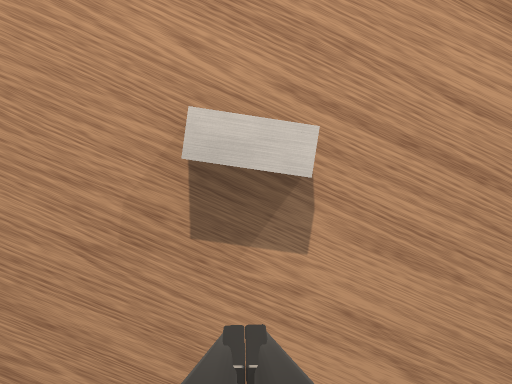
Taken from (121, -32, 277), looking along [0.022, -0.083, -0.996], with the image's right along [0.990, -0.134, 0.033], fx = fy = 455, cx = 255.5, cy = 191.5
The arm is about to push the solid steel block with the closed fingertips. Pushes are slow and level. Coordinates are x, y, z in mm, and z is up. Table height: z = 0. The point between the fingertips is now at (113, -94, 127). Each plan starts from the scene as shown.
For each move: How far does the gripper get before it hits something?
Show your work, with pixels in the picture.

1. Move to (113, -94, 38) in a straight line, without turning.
Path of the gripper's tip: (244, 340) to (243, 273)
Height above the table: 127 mm to 38 mm
Nothing is in the way.
Answer: All the way

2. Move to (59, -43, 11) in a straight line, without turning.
Path of the gripper's tip: (244, 340) to (139, 188)
Height above the table: 127 mm to 11 mm
Nothing is in the way.
Answer: All the way
